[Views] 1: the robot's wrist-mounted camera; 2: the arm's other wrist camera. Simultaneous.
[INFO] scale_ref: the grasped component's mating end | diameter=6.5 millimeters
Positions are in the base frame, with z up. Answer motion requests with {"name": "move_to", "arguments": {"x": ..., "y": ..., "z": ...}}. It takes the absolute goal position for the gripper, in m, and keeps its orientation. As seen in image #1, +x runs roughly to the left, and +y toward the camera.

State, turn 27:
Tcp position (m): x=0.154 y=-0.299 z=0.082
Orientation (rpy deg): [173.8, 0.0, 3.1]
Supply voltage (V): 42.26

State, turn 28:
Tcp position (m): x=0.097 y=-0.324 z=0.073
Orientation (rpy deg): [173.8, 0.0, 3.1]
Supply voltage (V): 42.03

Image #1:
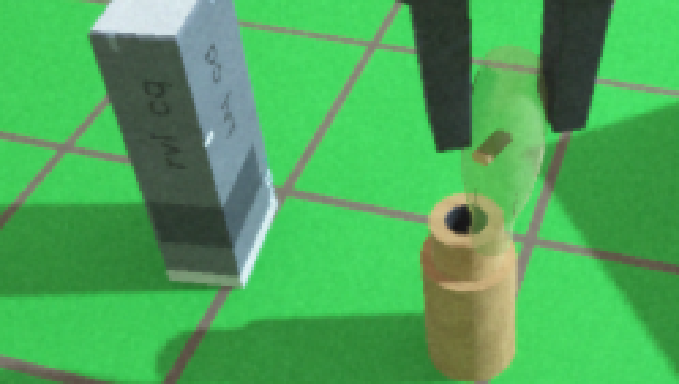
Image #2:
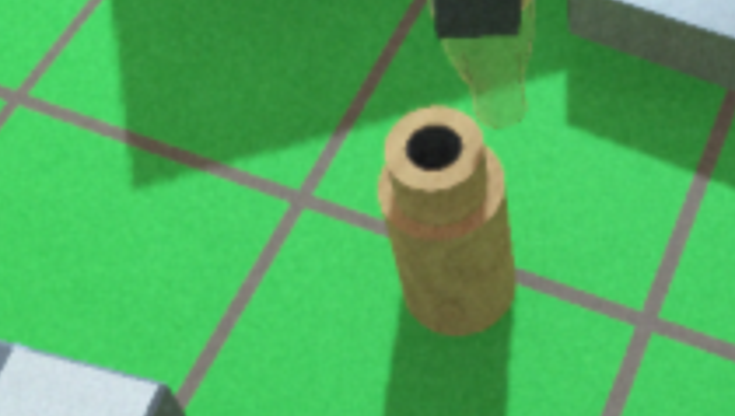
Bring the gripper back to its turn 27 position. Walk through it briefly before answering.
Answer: Now at x=0.097 y=-0.324 z=0.073
Move by x=0.057 y=0.025 z=0.009
x: 0.097 + 0.057 = 0.154
y: -0.324 + 0.025 = -0.299
z: 0.073 + 0.009 = 0.082
So: {"name": "move_to", "arguments": {"x": 0.154, "y": -0.299, "z": 0.082}}

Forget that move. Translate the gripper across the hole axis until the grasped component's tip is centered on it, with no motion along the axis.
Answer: {"name": "move_to", "arguments": {"x": 0.100, "y": -0.333, "z": 0.073}}
